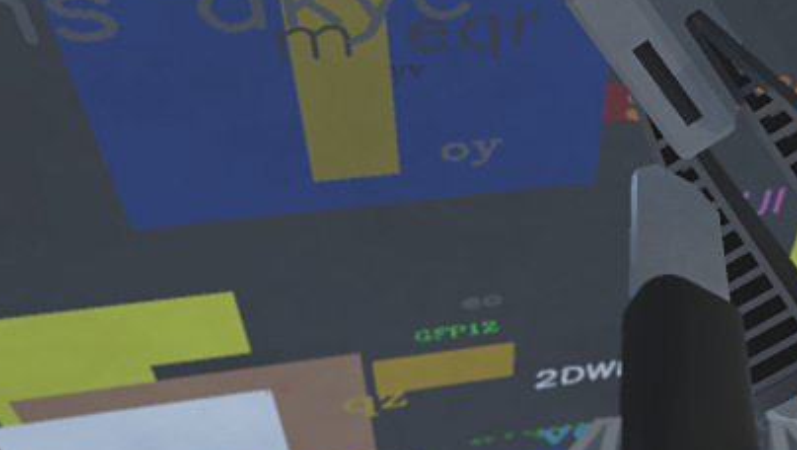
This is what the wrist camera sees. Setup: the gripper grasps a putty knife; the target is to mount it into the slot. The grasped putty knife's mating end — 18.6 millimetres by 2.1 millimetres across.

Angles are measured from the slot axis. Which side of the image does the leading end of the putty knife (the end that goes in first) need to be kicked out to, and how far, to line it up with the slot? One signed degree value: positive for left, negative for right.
-7°
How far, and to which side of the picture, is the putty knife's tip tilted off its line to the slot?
7° to the left
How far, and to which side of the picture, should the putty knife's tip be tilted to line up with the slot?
7° to the right
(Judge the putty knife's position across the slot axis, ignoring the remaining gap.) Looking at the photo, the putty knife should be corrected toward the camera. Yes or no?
Yes
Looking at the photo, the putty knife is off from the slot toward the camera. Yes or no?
No
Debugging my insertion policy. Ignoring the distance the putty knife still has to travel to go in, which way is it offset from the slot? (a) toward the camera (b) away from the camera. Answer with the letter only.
b
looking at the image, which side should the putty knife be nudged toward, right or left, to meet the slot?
left
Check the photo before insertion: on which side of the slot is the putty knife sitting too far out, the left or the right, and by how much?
The right, 6.1 mm
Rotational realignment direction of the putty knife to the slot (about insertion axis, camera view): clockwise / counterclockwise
clockwise
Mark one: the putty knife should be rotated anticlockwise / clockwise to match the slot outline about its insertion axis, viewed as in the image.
clockwise
